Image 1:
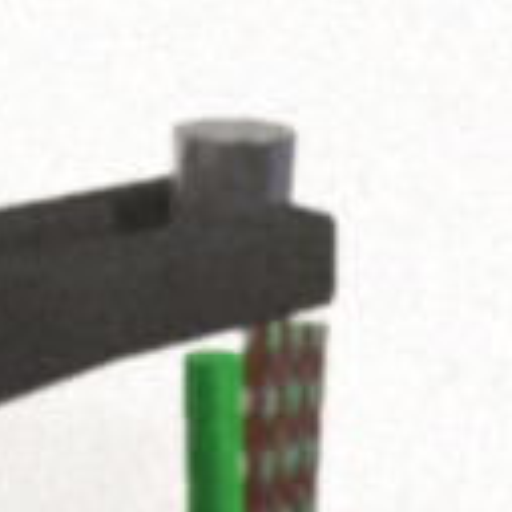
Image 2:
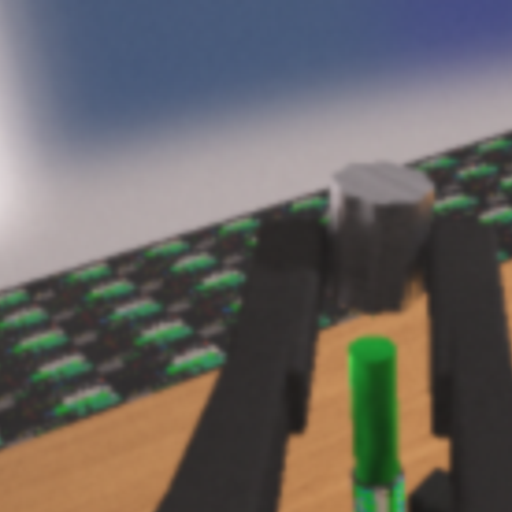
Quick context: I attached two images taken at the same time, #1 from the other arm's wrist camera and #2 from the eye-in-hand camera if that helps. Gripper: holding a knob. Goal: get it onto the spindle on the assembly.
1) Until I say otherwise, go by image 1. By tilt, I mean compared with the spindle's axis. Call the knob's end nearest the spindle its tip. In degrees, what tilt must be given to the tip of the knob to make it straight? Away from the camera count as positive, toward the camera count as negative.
-5.3°

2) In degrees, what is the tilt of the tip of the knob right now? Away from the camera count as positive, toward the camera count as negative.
+5.3°

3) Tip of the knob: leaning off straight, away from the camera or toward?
Away

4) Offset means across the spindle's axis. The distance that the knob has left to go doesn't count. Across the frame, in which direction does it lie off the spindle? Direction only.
right

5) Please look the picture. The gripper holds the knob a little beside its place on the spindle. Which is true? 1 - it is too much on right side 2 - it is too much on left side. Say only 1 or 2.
1

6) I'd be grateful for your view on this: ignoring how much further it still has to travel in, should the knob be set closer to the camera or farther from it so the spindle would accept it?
closer

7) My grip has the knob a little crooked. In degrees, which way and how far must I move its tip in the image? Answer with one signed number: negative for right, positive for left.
-3.7°

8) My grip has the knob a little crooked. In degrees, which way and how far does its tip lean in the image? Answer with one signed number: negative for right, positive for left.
3.7°
